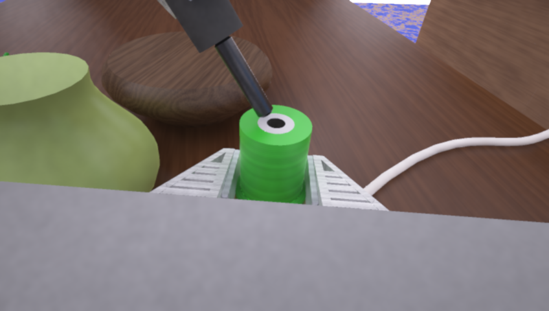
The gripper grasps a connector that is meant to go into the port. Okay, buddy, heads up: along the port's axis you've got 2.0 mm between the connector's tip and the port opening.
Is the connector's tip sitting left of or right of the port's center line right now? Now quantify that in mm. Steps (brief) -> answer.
Tip at (266, 114), port at (276, 123)
Gap along the axis ≈ 2.0 mm
Pushed straight in, it lands at (266, 121)
Its miss has a component of 9.9 px left
Scale that way ≈ 4.39 px/mm
Offset = 9.9 / 4.39 = 2.3 mm
Answer: Left, 2.3 mm

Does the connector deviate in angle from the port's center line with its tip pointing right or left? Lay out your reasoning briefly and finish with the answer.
Tip at (266, 114)
20 mm back along its center line: (215, 29)
If it were straight, that would be at (271, 19)
The difference has a component of 58.2 px left
At about 5.33 px/mm, that's 58.2 / 5.33 = 10.9 mm
Its tail end leans asin(10.9 / 20) = 33° that way, so its tip points right
Answer: Right

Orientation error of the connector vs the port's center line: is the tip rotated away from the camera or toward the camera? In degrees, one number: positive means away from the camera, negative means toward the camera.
-10
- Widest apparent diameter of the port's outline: 19 px
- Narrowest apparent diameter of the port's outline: 10 px
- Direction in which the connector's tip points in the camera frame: [0.48, 0.76, 0.43]
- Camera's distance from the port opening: 6.8 cm
